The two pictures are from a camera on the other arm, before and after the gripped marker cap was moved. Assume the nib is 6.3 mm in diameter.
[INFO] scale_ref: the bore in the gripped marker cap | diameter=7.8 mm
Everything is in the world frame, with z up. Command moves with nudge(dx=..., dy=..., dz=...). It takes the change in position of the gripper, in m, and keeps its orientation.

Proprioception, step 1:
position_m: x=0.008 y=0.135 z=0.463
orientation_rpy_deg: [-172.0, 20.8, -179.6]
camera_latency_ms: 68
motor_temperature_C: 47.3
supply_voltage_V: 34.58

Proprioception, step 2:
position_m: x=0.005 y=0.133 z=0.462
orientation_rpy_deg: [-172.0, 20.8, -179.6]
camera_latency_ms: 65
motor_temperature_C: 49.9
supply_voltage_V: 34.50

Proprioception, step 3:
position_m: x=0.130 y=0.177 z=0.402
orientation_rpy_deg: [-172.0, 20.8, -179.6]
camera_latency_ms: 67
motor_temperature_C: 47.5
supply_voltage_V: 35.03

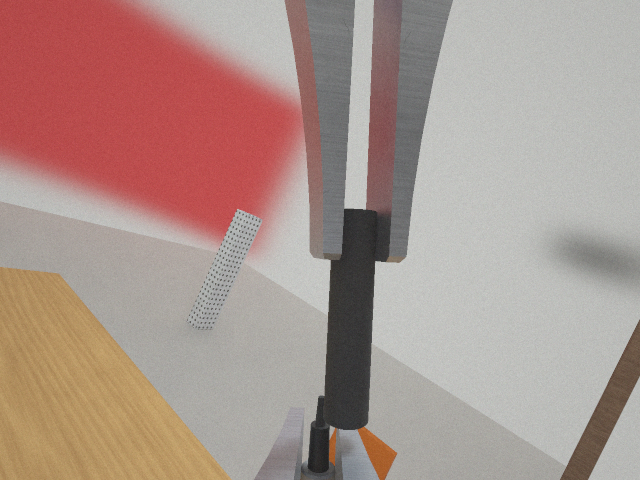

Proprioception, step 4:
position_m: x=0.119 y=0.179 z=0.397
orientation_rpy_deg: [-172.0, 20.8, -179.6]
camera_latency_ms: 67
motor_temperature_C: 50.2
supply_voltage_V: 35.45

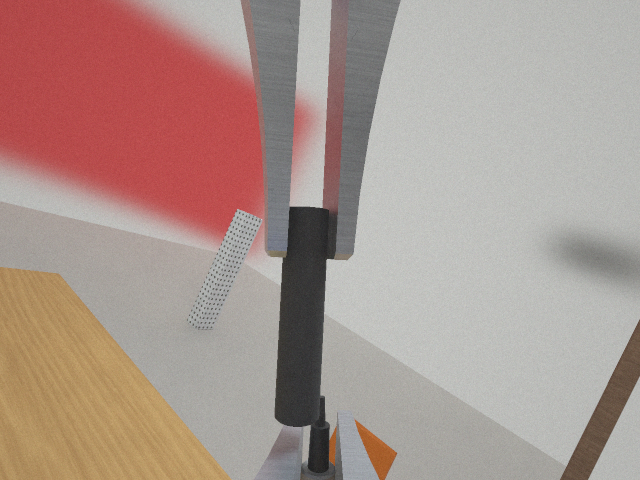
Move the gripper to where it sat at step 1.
nudge(dx=-0.111, dy=-0.044, dz=0.066)
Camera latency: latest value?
67 ms
